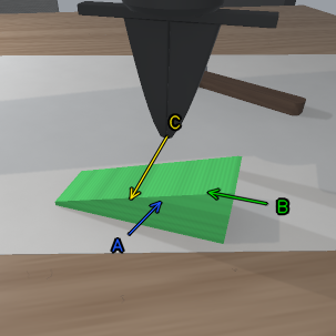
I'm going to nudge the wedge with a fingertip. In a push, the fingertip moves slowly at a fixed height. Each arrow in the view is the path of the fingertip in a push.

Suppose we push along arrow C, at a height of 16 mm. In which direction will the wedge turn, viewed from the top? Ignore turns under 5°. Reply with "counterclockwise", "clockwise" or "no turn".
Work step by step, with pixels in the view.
The push goes from [167, 136] to [131, 198].
In the view, it goes mostly down.
The center of mass is at [167, 194]. Projected to the push's height, it's at [167, 189].
The push's line passes left of the center of mass.
Pushing down, left of the center of mass, turns it counterclockwise.
Answer: counterclockwise
